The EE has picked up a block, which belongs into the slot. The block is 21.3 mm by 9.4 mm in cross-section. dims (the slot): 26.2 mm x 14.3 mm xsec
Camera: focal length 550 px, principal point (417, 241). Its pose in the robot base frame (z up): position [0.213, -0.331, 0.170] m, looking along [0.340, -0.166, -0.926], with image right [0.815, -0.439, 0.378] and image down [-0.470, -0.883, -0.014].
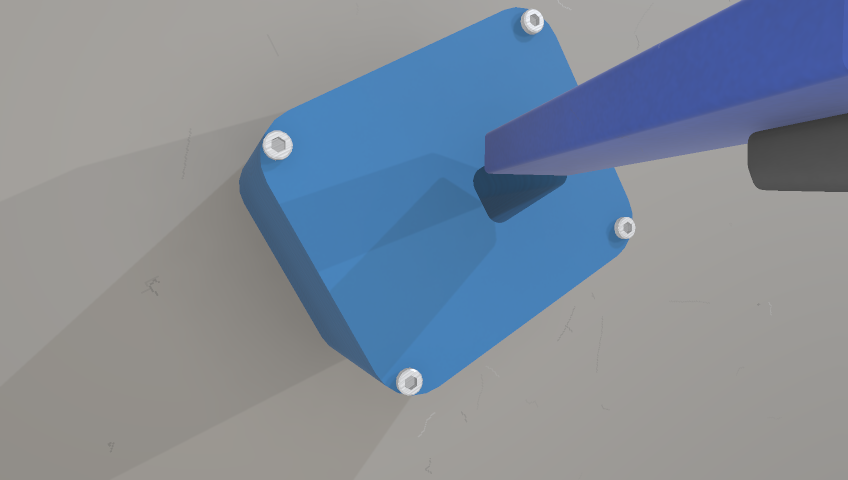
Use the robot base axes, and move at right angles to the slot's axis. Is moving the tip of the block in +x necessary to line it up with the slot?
Yes

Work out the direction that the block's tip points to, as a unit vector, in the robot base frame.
[0.22, -0.05, -0.98]

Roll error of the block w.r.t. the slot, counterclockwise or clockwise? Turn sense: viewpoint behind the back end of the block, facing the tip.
Clockwise

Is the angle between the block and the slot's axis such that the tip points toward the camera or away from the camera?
Away

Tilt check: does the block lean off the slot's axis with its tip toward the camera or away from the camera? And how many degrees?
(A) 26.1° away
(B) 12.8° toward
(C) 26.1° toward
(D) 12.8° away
D

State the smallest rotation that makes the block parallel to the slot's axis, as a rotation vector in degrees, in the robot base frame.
[3, 12, 0]

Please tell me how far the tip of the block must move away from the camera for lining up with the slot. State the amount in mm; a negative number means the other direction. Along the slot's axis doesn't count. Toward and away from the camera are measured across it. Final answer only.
2.0
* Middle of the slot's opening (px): (522, 177)
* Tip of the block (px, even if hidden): (528, 154)
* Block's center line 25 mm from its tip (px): (578, 138)
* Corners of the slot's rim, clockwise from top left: (468, 175), (548, 128), (571, 179), (494, 228)
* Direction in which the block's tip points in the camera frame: [-0.17, -0.04, 0.98]
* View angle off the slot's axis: 33.8°
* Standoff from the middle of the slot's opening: 7.7 mm
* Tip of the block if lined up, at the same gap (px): (540, 173)
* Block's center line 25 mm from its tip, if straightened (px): (603, 133)
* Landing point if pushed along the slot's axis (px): (510, 159)
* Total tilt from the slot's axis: 12.8°
